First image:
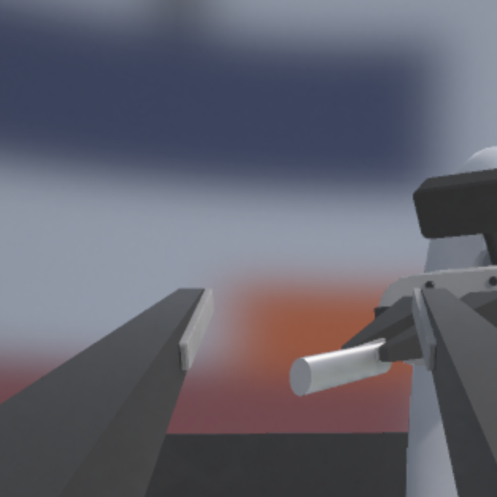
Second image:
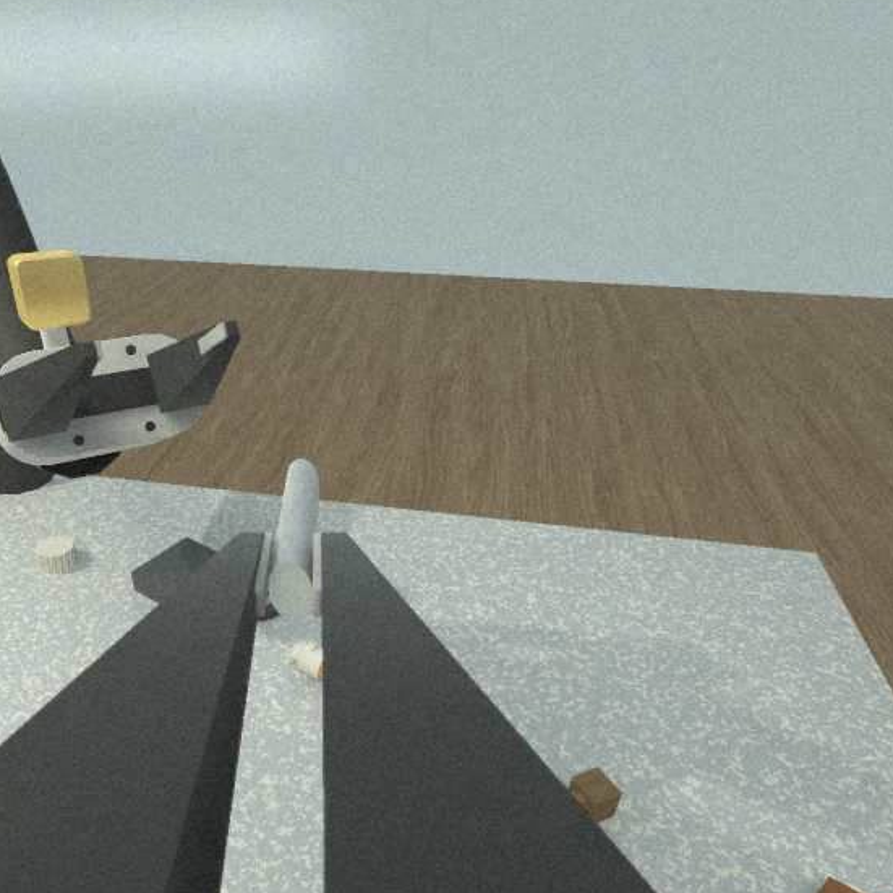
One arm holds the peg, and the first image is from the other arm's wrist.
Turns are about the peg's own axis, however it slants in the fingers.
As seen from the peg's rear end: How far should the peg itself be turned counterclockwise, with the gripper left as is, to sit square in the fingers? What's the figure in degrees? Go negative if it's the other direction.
-9.4
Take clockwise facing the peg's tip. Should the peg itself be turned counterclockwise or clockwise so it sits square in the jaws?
counterclockwise
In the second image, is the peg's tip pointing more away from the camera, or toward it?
away
